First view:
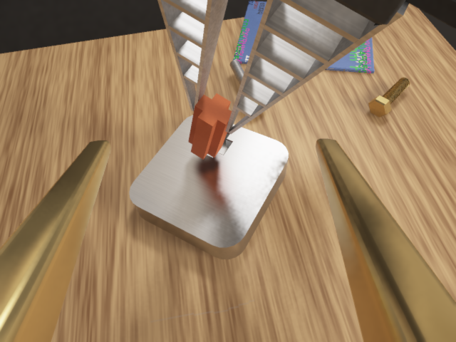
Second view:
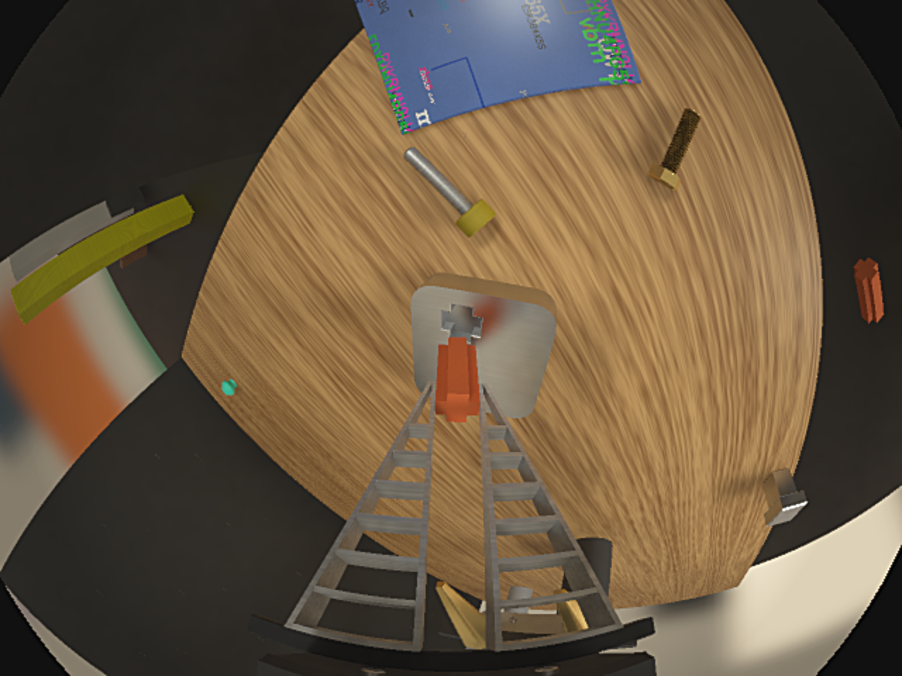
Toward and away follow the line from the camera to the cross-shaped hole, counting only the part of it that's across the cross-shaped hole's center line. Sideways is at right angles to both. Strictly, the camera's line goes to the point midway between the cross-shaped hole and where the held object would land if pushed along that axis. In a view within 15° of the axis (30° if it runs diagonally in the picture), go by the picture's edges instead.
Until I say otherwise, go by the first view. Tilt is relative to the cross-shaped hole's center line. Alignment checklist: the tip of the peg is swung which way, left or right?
left
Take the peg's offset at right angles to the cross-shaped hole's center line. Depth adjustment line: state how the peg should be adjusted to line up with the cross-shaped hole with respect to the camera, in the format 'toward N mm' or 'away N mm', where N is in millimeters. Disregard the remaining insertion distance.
away 8.6 mm
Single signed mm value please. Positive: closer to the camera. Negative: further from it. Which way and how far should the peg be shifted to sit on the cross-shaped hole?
-8.6
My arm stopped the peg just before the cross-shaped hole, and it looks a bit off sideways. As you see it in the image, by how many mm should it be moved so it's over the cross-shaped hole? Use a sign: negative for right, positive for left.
-5.2 mm
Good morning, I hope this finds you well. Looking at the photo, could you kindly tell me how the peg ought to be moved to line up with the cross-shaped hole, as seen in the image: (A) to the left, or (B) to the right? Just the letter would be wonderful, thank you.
B
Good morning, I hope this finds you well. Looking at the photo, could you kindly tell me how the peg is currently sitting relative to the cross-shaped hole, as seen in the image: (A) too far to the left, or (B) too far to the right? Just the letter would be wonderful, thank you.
A
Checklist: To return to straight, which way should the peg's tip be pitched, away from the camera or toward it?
The tip should be pitched 12° toward the camera.
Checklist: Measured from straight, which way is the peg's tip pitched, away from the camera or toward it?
The tip is pitched 12° away from the camera.
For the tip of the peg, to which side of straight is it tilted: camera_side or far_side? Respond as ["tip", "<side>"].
["tip", "far_side"]
